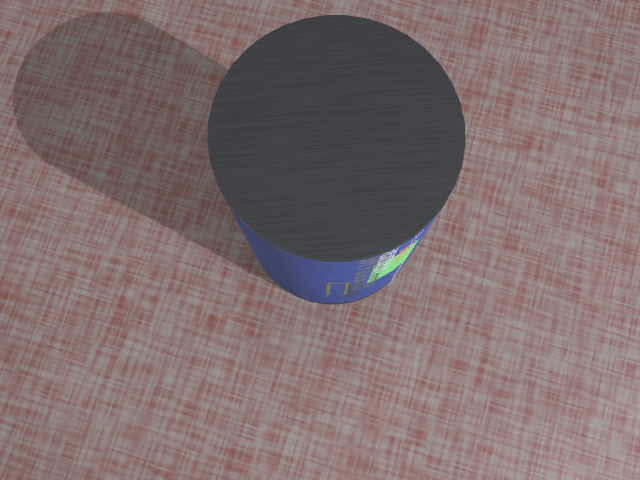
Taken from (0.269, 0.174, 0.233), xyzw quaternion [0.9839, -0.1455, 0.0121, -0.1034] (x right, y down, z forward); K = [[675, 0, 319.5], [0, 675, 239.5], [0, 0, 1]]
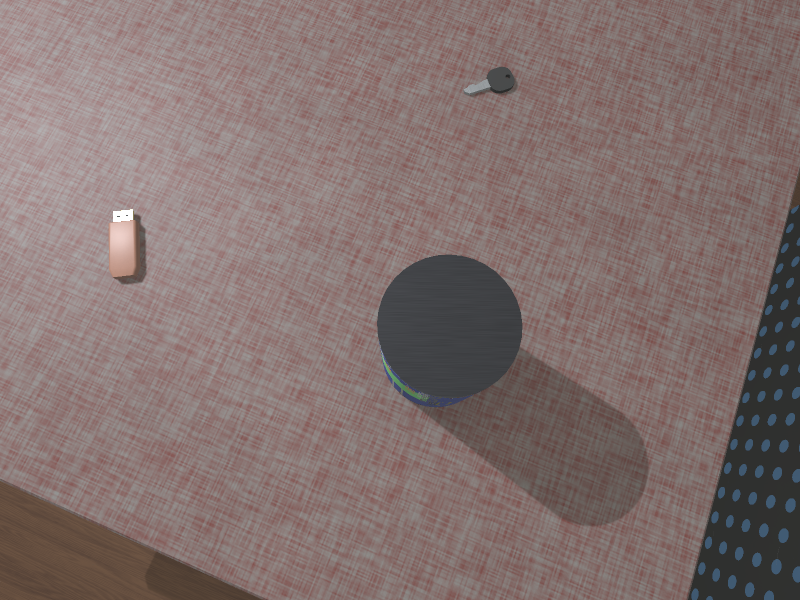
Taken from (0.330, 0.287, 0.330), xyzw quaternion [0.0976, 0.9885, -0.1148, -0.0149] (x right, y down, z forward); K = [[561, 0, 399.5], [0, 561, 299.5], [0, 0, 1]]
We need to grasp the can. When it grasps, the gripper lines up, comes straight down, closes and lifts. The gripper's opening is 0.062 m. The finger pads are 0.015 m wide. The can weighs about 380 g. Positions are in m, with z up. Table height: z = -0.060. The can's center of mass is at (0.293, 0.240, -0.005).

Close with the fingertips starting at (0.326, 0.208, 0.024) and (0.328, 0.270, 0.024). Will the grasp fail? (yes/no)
yes
